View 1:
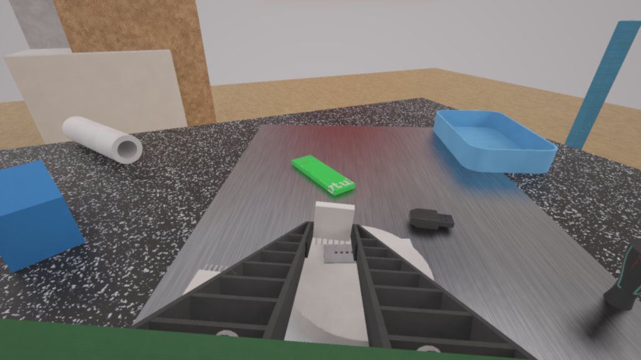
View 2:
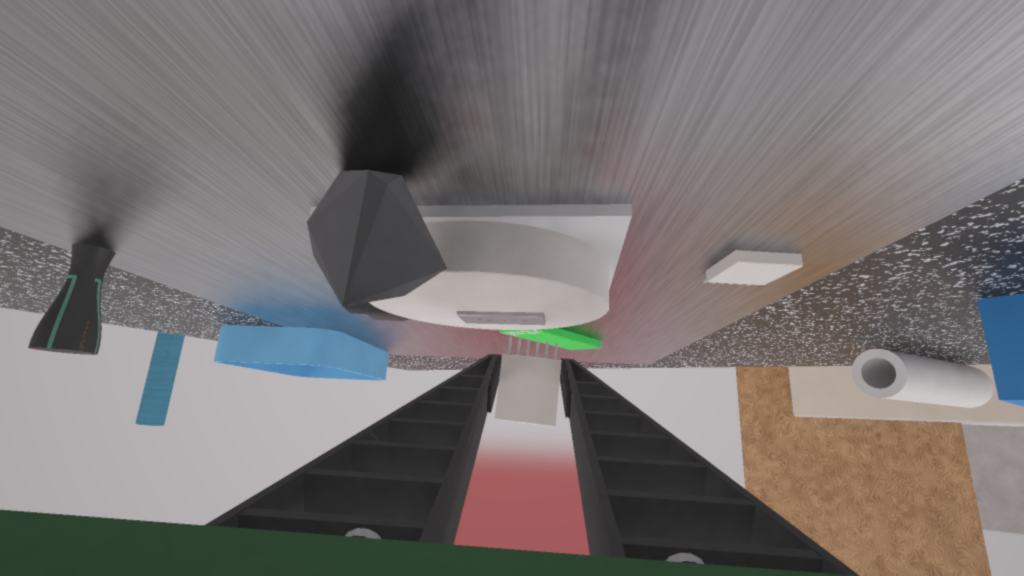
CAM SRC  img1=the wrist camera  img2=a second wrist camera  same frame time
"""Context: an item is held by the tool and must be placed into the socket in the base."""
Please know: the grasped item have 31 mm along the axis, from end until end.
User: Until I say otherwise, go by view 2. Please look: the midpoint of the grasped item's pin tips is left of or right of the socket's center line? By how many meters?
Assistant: Right, 0.012 m
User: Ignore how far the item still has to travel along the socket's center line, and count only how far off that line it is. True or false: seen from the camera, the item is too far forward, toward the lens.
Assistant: True
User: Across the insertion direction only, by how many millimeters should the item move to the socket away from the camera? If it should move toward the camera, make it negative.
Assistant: +4 mm
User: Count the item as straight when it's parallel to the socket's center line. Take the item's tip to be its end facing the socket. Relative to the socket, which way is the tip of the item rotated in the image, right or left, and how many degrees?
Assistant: Right, 4.1 degrees
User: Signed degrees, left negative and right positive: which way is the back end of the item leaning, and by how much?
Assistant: -4.1°
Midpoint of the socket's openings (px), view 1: [349, 252]
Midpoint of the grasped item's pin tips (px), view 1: [330, 245]
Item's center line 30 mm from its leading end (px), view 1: [335, 206]
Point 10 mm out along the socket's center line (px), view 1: [350, 240]
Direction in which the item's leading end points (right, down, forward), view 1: [-0.07, 0.86, 0.51]
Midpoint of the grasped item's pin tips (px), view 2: [533, 339]
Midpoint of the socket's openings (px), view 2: [502, 320]
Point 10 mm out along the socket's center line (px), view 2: [500, 346]
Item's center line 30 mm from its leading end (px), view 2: [525, 421]
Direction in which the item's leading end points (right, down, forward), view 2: [0.12, -0.95, 0.28]
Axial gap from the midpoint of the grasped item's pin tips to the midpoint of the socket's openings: 0.008 m
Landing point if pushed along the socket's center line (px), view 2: [534, 320]
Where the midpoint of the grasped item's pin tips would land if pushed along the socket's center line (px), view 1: [329, 254]
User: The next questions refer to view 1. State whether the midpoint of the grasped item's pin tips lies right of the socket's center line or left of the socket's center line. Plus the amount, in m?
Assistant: Left, 0.012 m
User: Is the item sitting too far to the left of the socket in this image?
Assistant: Yes
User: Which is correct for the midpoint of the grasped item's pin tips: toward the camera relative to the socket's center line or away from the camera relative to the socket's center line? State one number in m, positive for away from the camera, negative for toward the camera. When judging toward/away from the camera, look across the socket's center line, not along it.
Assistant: -0.004
